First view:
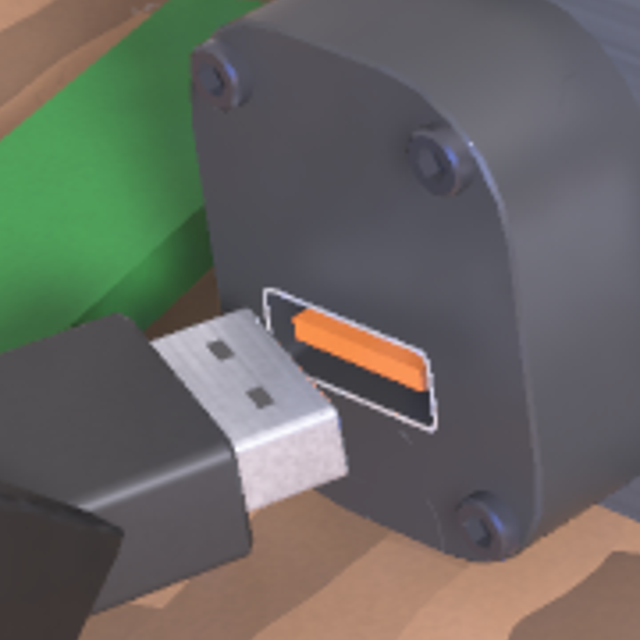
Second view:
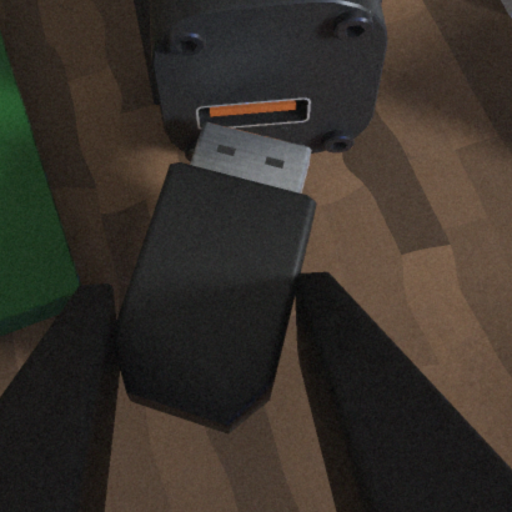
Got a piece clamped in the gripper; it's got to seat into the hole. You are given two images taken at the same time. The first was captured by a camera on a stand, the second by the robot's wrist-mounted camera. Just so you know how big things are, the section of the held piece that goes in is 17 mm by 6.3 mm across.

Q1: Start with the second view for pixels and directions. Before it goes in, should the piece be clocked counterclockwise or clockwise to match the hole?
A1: counterclockwise
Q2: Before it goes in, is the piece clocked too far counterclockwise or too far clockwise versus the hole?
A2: clockwise
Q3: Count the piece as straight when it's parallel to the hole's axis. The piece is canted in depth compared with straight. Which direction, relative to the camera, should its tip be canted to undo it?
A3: Away from the camera
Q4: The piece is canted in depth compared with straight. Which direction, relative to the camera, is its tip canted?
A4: Toward the camera
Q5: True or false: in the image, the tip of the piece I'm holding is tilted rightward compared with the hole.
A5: True
